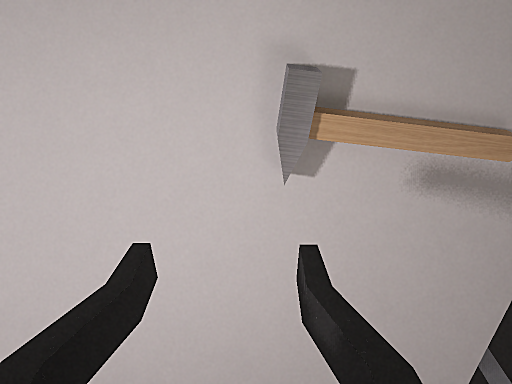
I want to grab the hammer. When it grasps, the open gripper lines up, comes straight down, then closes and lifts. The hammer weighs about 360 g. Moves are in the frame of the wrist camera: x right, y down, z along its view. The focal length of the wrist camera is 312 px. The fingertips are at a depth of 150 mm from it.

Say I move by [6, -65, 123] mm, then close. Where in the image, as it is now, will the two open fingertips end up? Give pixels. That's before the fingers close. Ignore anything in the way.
[207, 155] and [286, 156]

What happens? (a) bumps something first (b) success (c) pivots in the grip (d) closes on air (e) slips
a

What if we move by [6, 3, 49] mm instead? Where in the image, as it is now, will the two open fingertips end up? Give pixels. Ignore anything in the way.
[188, 249] and [296, 250]

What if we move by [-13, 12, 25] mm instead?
[145, 272] and [268, 273]

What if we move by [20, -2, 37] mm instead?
[207, 243] and [323, 244]

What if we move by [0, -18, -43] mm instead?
[113, 236] and [314, 238]

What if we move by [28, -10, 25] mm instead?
[219, 233] and [342, 234]

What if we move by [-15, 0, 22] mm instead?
[139, 252] and [264, 253]

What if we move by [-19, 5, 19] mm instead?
[131, 262] and [258, 263]

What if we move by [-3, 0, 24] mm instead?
[161, 251] and [285, 252]
